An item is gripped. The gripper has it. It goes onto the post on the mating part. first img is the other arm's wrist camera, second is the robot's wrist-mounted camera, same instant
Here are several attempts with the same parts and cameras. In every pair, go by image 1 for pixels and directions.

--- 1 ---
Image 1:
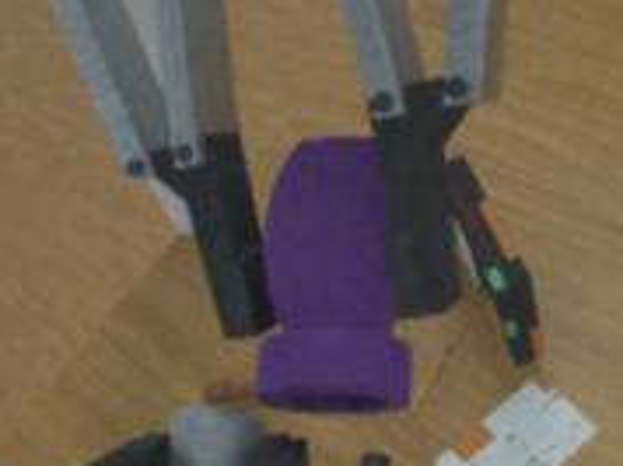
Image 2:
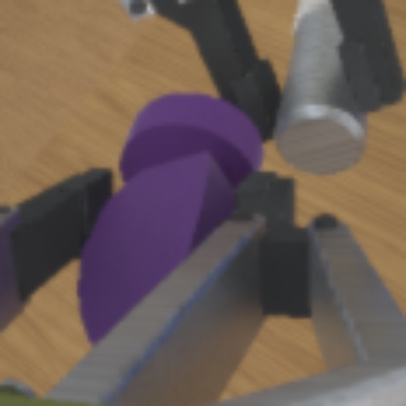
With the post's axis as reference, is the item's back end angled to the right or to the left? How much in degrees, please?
0°
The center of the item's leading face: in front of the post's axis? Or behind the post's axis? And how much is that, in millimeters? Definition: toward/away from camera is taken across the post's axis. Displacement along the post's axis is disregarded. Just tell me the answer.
in front, 17 mm
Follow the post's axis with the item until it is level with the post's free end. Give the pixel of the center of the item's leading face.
(333, 404)

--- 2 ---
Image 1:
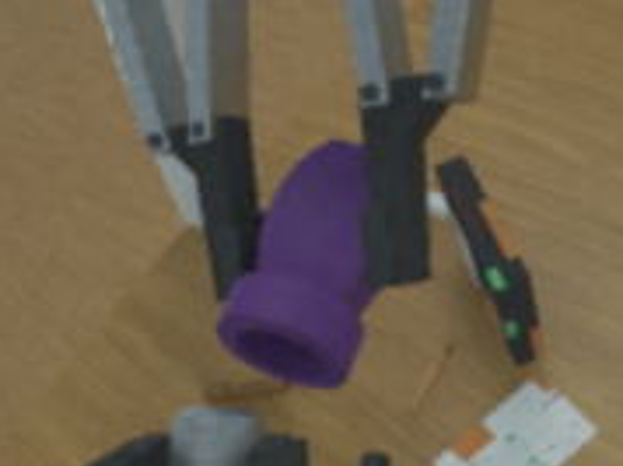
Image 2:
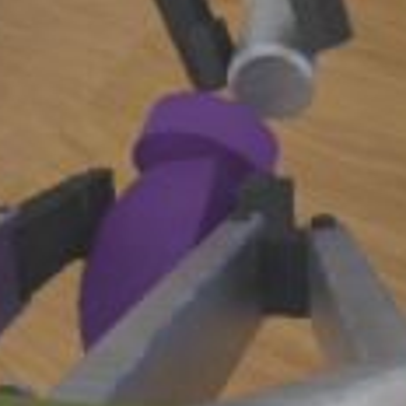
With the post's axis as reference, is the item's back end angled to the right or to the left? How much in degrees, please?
right, 20°
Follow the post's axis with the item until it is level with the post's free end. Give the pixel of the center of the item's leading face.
(278, 413)

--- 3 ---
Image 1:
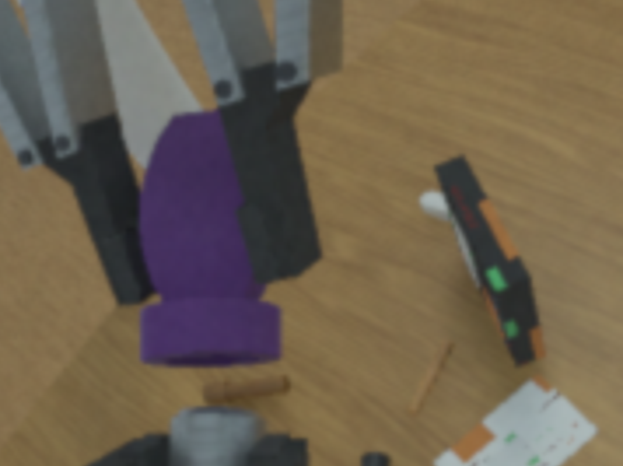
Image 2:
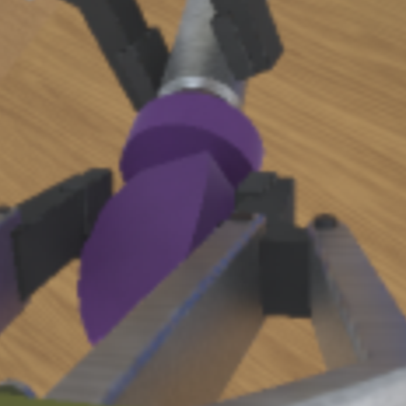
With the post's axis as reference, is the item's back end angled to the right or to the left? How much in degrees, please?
left, 4°
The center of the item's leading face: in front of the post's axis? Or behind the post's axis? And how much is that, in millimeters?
0 mm
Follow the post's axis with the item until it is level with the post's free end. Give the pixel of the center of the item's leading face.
(208, 413)

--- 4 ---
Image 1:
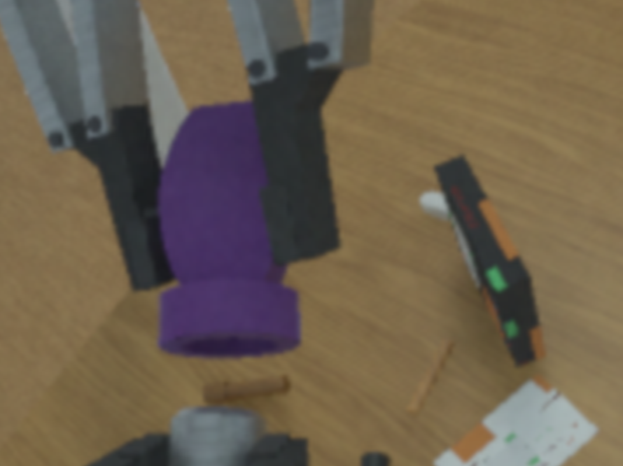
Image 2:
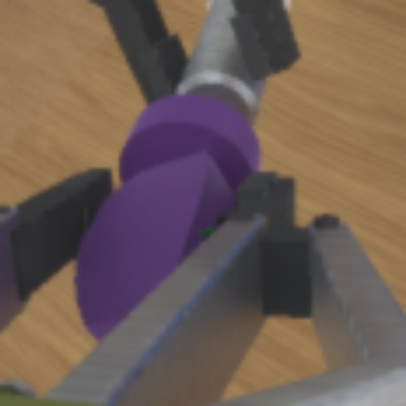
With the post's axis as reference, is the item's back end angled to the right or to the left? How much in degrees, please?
left, 4°
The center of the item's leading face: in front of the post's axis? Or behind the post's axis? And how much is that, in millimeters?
in front, 1 mm
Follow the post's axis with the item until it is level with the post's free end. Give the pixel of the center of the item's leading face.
(226, 412)

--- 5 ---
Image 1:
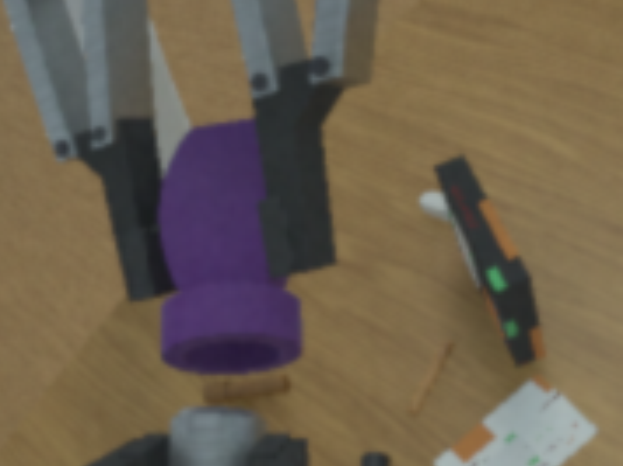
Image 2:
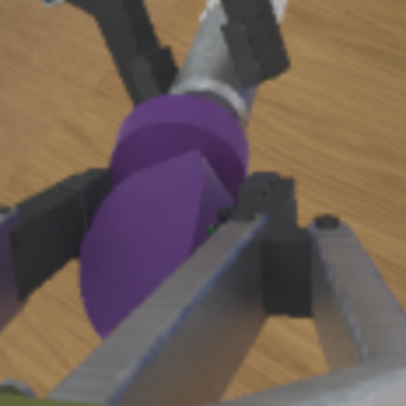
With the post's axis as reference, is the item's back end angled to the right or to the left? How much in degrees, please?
left, 5°
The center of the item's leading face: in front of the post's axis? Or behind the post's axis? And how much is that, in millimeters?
in front, 2 mm
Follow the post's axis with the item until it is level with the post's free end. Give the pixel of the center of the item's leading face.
(229, 412)

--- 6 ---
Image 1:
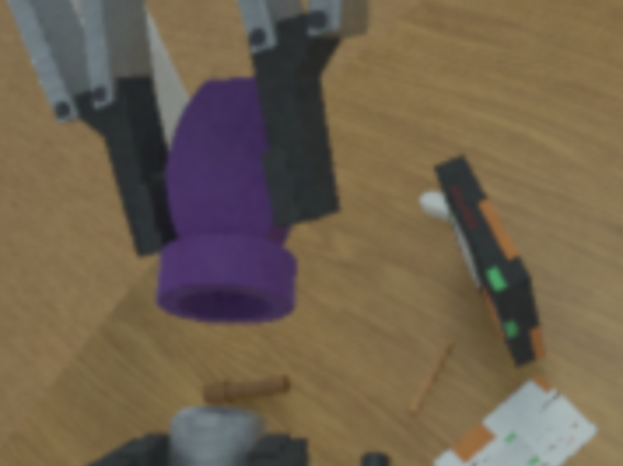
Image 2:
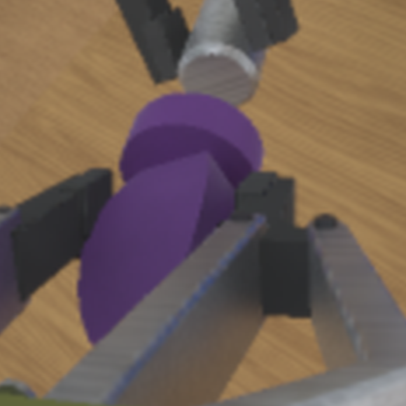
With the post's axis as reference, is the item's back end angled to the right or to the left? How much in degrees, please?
0°
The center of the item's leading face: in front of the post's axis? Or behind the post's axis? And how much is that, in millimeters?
0 mm
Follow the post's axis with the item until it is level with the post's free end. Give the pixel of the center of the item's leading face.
(219, 413)
